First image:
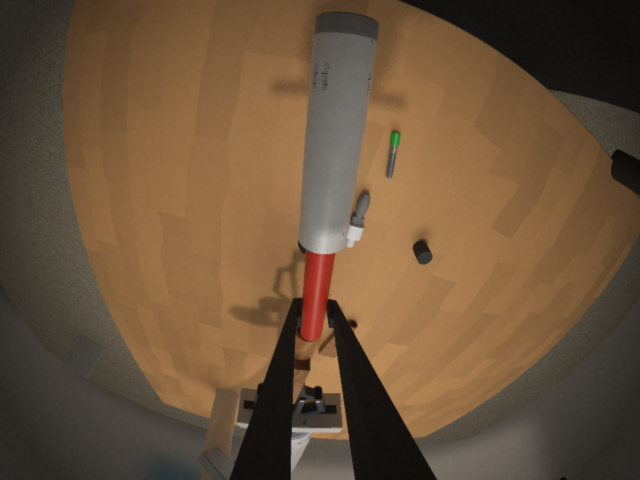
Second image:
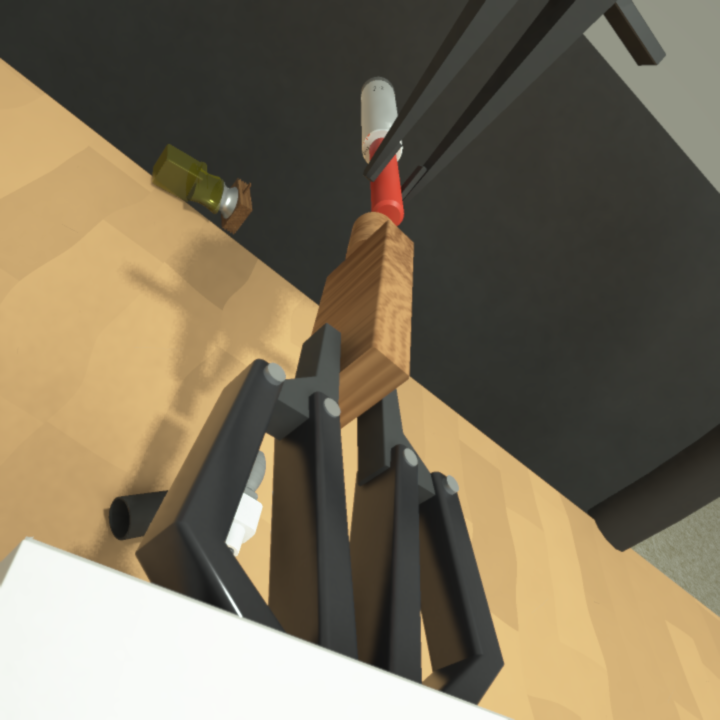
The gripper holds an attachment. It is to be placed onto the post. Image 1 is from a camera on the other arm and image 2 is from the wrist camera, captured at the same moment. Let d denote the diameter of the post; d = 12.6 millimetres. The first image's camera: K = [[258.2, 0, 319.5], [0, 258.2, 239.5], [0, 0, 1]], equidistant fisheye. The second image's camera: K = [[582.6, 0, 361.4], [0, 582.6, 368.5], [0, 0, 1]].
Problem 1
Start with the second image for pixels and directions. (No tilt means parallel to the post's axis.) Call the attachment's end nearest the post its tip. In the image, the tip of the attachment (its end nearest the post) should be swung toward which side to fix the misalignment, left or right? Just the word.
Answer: left
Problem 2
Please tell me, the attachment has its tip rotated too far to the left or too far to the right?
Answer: Too far to the right.
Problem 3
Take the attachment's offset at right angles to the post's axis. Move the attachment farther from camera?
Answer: No
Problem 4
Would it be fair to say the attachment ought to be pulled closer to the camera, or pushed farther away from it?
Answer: pulled
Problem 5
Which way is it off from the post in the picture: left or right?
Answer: Left
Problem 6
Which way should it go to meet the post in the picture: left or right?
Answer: Right
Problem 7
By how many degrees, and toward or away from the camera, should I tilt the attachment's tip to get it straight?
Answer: 5 degrees, toward the camera.
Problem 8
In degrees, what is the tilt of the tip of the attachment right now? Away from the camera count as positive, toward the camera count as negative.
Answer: +5°
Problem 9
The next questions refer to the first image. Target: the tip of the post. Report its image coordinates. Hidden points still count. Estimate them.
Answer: (311, 333)
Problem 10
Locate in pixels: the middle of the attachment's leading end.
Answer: (307, 330)
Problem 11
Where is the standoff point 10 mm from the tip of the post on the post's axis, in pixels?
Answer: (309, 342)
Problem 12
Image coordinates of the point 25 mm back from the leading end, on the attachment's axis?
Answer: (301, 349)
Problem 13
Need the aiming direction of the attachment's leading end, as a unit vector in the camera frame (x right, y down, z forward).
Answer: [0.22, -0.80, -0.57]
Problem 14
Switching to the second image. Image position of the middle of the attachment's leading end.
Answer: (373, 232)
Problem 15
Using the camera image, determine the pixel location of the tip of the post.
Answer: (387, 216)
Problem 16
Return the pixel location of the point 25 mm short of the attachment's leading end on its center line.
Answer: (369, 262)
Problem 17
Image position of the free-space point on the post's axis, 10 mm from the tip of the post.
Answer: (388, 228)
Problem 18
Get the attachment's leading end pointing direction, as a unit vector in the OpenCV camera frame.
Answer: [0.09, -0.60, 0.79]
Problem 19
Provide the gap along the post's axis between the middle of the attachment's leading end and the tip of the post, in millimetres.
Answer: 6.4
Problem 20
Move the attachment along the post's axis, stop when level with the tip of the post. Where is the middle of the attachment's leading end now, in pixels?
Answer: (373, 224)
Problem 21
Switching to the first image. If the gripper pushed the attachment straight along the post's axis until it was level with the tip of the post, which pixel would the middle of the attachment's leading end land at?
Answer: (308, 324)
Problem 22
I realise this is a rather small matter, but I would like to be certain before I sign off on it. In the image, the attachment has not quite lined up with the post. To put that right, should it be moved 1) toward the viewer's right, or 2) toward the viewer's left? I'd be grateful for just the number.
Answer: 1
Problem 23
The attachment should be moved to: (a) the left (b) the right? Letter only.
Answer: b
